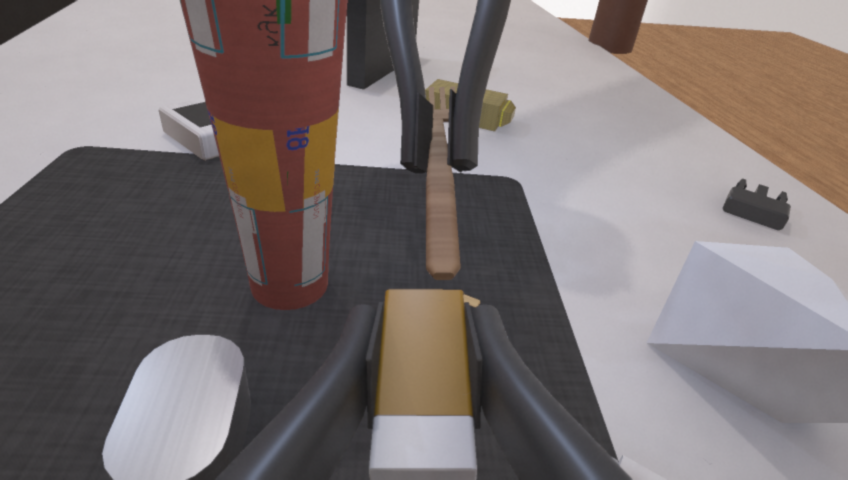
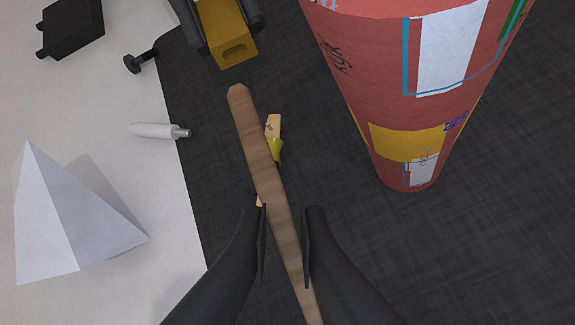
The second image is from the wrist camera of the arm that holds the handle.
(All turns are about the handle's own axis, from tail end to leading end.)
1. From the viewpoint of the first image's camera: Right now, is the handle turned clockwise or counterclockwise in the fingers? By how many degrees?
13° clockwise
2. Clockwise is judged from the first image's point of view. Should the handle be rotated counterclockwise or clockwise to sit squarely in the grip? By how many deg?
13° counterclockwise
